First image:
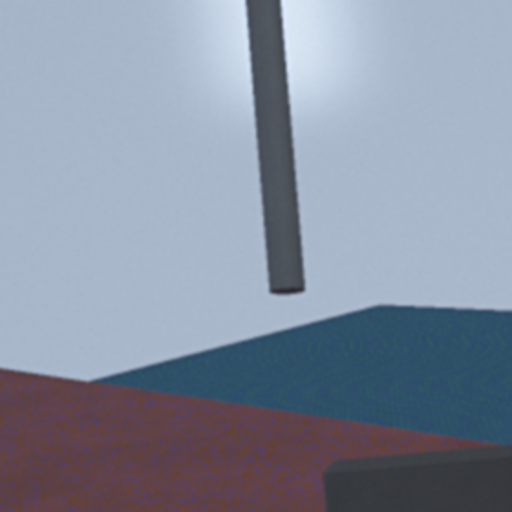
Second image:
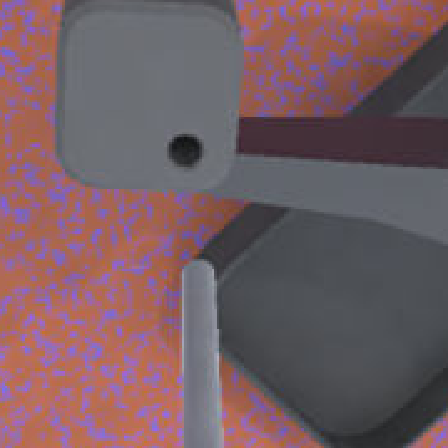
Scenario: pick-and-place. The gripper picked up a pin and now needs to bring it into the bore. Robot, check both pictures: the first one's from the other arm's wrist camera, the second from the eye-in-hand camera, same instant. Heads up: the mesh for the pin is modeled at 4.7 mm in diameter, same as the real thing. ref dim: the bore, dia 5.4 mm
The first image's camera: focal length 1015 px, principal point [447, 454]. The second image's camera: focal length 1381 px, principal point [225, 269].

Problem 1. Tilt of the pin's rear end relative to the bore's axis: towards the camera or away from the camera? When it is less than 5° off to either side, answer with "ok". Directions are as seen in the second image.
ok
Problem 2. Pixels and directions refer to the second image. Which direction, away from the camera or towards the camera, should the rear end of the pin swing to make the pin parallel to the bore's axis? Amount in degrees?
1° away
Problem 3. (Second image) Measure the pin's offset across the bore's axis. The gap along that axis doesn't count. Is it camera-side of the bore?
No.
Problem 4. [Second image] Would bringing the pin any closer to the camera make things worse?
No
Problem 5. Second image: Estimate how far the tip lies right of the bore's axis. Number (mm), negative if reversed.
0
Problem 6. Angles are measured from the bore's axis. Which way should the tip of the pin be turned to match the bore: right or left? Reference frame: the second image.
Left
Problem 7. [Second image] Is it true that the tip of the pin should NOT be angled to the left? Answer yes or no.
no
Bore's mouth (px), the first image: [379, 456]
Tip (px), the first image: [287, 291]
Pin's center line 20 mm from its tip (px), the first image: [274, 137]
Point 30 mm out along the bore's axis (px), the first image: [358, 228]
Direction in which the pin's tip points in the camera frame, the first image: [0.09, 1.00, -0.03]
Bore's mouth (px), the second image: [185, 152]
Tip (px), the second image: [198, 274]
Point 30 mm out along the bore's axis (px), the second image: [192, 234]
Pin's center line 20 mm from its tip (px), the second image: [200, 342]
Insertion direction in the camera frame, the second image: [-0.06, -0.45, 0.89]
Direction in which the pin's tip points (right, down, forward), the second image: [-0.03, -0.44, 0.90]
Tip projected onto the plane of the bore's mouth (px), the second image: [192, 211]
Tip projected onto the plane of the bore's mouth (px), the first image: [303, 463]
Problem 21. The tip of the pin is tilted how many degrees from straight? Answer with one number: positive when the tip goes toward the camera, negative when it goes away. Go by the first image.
+2°
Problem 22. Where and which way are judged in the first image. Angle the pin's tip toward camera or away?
away
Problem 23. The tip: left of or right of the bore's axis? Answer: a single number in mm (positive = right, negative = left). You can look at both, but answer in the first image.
-10
